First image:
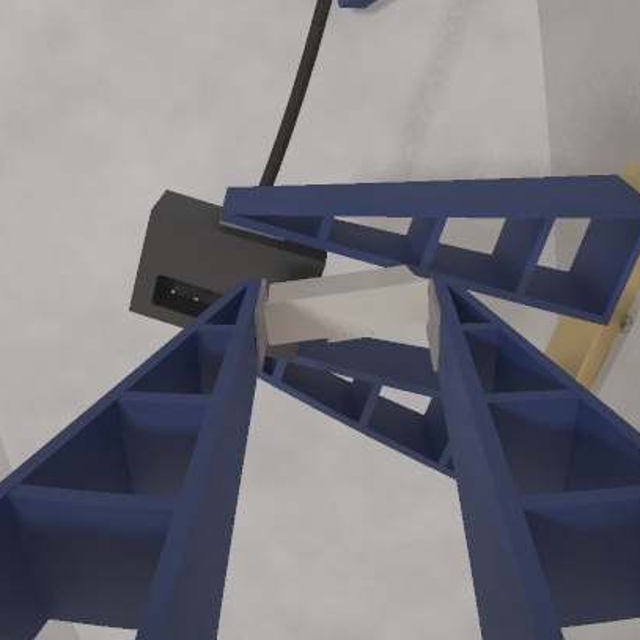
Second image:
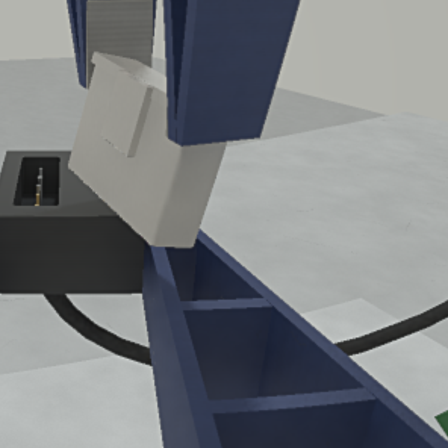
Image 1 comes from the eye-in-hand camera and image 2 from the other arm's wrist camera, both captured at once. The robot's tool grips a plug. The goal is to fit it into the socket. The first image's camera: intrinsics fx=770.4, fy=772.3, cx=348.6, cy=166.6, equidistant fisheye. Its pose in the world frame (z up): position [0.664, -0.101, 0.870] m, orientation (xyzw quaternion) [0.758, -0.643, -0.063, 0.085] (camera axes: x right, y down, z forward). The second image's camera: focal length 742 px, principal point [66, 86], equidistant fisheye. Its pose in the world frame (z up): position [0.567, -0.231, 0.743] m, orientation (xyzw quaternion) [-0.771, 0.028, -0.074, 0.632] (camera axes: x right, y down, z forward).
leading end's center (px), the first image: [340, 291]
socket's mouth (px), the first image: [217, 308]
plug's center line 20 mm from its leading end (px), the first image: [346, 310]
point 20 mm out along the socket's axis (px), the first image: [203, 348]
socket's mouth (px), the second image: [38, 178]
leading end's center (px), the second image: [125, 204]
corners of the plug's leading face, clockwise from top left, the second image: [65, 166], [104, 170], [194, 248], [151, 247]
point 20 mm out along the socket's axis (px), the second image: [37, 85]
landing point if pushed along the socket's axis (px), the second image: [124, 226]
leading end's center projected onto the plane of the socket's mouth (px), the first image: [340, 284]
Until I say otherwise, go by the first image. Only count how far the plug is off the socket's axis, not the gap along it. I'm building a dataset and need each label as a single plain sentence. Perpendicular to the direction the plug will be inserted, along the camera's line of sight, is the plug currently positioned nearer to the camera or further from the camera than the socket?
It is positioned nearer to the camera.
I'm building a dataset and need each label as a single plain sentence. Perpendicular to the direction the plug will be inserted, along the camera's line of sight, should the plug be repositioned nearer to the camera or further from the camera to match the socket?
It should be repositioned further from the camera.
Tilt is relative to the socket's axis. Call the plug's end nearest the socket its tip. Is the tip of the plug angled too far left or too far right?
Too far left
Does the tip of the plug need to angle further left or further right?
Further right
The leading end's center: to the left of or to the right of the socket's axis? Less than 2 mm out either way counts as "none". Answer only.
right
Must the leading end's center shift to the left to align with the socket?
yes
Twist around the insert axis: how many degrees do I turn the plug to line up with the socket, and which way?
24.4°, clockwise
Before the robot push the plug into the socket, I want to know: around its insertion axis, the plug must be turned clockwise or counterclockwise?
Clockwise
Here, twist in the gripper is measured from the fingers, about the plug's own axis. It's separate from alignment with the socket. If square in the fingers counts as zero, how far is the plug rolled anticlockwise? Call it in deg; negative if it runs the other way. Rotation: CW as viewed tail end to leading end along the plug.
7.2
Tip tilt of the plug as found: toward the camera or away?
As found, the tip is tilted 14.5° away from the camera.
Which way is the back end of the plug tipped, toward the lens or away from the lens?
Toward the lens
